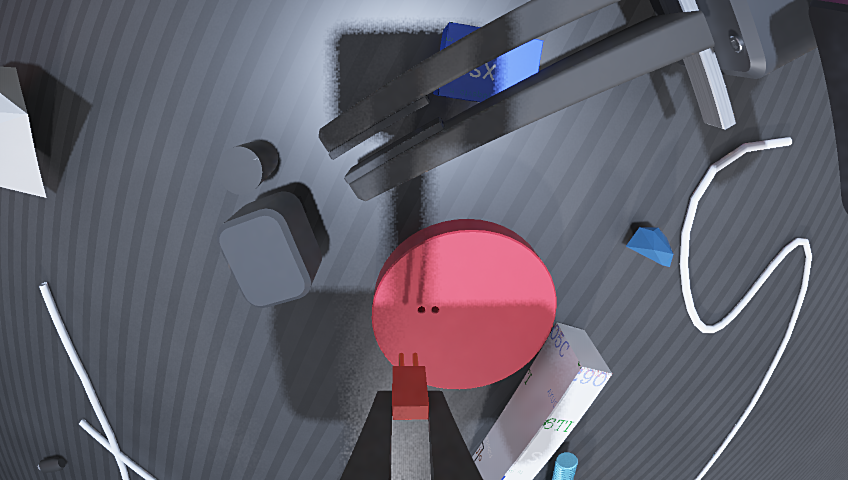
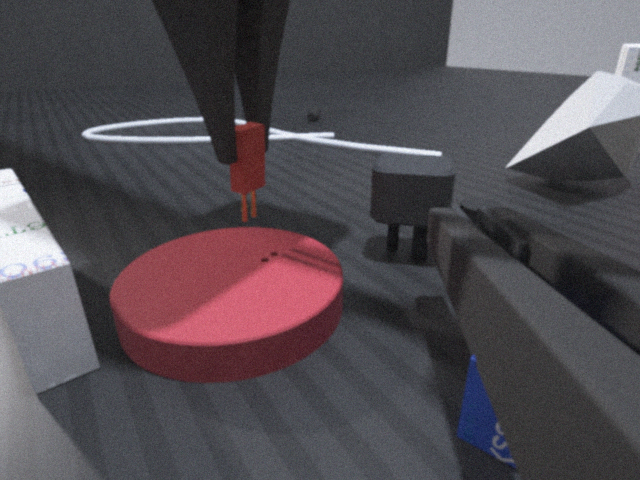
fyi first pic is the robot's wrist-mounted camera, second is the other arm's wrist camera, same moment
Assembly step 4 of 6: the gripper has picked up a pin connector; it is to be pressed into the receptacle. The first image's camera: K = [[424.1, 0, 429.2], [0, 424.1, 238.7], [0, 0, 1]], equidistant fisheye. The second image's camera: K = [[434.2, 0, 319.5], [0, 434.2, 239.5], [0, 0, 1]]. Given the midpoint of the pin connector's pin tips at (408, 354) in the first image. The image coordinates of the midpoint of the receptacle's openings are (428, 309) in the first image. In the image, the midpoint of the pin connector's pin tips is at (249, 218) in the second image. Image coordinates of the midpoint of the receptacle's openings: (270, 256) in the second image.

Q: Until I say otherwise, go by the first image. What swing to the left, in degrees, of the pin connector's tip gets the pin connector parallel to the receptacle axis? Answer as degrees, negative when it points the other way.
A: -1
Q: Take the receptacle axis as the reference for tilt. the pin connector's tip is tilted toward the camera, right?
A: no
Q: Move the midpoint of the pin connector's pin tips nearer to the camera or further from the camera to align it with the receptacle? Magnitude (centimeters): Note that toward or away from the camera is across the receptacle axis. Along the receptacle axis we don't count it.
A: nearer, 1.41 cm
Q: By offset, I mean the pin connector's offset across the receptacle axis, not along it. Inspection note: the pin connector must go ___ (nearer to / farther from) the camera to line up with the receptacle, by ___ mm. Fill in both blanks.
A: Nearer to, 14.1 mm
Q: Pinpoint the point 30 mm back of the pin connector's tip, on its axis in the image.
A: (410, 406)
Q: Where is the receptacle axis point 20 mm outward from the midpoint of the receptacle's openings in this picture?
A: (431, 340)
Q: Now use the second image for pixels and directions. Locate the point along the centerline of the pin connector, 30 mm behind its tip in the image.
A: (246, 135)
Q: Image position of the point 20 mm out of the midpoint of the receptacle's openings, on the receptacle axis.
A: (266, 201)
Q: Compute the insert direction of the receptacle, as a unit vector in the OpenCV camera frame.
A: [0.01, 0.90, 0.43]
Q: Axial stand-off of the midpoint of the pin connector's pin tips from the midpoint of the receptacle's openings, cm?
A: 0.85 cm
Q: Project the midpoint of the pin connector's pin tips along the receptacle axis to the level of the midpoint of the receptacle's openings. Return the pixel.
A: (251, 239)
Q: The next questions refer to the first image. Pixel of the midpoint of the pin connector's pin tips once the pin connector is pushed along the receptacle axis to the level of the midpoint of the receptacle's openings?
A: (407, 341)
